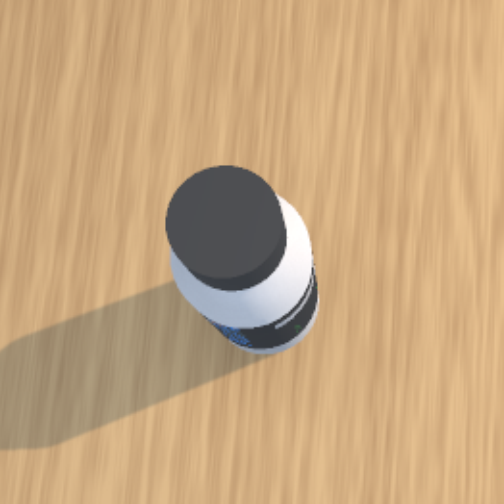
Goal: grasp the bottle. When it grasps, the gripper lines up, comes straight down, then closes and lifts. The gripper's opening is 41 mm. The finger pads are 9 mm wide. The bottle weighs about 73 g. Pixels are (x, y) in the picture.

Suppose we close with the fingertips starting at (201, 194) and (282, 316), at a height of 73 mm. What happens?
It's held firmly, and lifts cleanly.
